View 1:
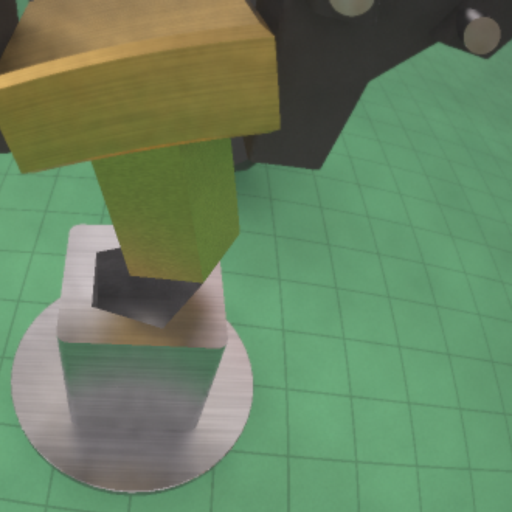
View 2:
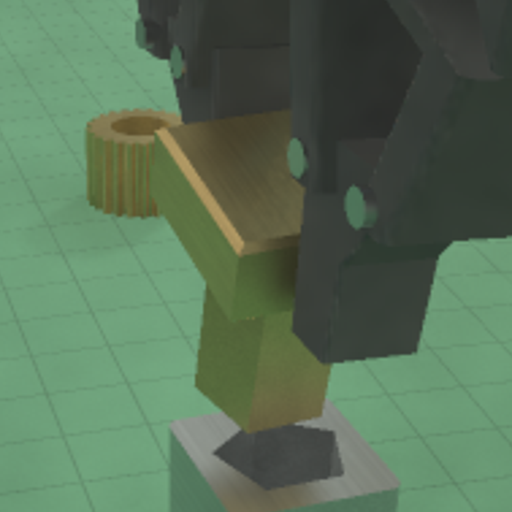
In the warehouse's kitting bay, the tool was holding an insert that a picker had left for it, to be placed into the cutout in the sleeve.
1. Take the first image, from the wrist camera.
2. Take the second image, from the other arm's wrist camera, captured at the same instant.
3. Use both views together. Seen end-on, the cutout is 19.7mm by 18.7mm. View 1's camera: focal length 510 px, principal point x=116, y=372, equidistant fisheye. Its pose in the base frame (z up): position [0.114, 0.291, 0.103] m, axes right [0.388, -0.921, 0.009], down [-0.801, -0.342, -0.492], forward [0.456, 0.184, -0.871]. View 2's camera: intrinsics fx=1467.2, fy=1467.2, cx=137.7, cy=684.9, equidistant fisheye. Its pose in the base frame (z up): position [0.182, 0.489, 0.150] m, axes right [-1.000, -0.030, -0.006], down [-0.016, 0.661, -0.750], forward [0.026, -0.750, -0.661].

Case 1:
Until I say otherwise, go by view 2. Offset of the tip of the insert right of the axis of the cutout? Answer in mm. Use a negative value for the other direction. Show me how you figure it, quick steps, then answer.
Leading end at x=262, y=387, cutout at x=282, y=452
Gap along the axis ≈ 8.3 mm
Pushed straight in, it lands at x=259, y=436
Its miss has a component of 23.5 px left
Scale that way ≈ 6.81 px/mm
Offset = 23.5 / 6.81 = 3.5 mm
Answer: -3.5

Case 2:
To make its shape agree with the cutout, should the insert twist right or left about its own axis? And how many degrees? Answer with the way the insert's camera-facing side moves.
Left, 2°

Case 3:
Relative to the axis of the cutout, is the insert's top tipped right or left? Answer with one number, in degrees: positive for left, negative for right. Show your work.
Leading end at x=262, y=387
30 mm back along its center line: x=287, y=224
If it were straight, that would be at x=270, y=196
The difference has a component of 18.6 px right
At about 7.56 px/mm, that's 18.6 / 7.56 = 2.5 mm
Its top leans asin(2.5 / 30) = 5° that way, so its leading end points left
Answer: -5

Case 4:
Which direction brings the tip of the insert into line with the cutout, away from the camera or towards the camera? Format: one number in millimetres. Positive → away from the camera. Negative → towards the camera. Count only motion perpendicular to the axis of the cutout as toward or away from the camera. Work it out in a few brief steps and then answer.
View 2: leading end at x=262, y=387, cutout at x=282, y=452
View 1: leading end at x=178, y=241, cutout at x=143, y=280
Let g be the gap along the axis, d the offset away from view 2's camera, and s the offset to the right in view 2
s ≈ -3.5 mm
In view 2 it looks 9.2 mm out along the axis: 0.85 g + 0.53 d + 0.01 s = 9.2
In view 1 it looks 5.1 mm across the axis (right is positive): 0.93 d - 0.37 s = 5.1
Solving: g = 8.3 mm, d = 4.1 mm
Answer: -4.1

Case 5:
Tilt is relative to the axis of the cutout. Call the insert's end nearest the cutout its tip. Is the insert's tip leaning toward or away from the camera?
It's leaning away from the camera.

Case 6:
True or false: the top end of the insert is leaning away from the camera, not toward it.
False
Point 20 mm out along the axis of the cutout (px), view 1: x=150, y=190
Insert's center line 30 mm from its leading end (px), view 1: x=139, y=73
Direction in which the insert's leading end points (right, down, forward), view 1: [0.24, 0.51, 0.83]
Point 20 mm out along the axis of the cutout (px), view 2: x=289, y=331
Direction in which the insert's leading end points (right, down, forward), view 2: [-0.05, 0.57, 0.82]
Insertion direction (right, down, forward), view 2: [0.01, 0.75, 0.66]
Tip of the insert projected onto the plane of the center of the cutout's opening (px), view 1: x=173, y=275
